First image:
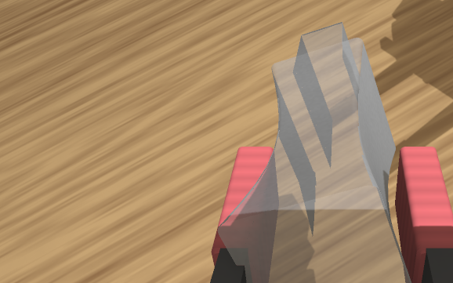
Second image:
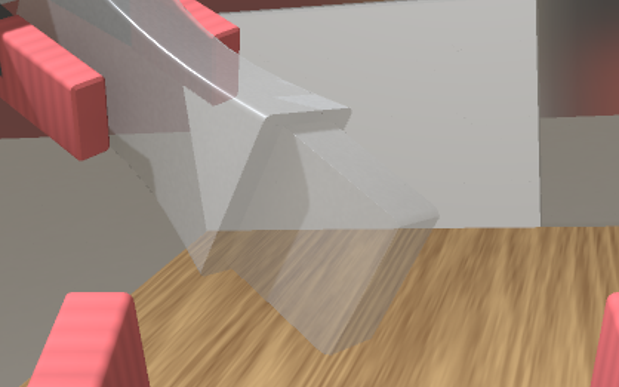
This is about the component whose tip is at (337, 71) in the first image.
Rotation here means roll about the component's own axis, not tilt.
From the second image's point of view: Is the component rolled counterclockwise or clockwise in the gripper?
Clockwise
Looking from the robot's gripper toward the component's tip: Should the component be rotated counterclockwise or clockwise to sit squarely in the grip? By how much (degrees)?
Clockwise, 18 deg
